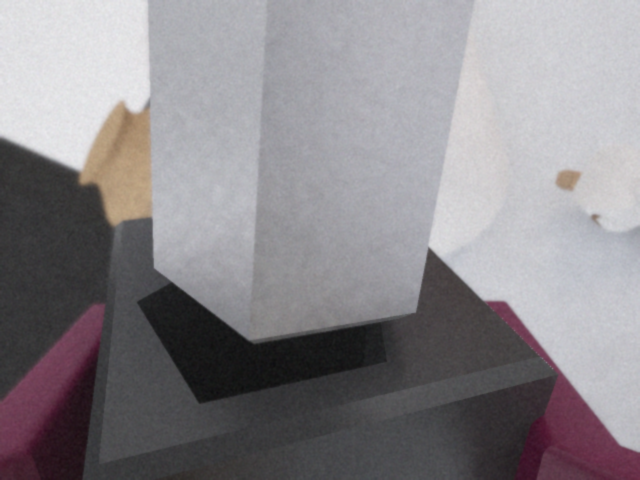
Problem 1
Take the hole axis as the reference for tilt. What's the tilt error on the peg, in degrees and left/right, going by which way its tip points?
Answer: 6° left

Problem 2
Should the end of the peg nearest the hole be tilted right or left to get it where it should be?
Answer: right

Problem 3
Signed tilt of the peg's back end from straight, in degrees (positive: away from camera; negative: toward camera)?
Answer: +9°

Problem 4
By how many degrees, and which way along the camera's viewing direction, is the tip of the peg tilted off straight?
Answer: 9° toward the camera

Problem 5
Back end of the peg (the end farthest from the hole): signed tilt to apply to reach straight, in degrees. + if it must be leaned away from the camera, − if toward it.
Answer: -9°

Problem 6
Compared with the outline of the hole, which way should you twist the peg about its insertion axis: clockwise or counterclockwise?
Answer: Twist it clockwise.

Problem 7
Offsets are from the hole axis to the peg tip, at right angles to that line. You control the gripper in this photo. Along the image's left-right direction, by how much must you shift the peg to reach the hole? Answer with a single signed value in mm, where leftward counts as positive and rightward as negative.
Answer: +2.2 mm

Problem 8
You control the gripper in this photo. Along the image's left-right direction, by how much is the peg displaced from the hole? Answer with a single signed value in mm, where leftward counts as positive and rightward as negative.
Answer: -2.2 mm
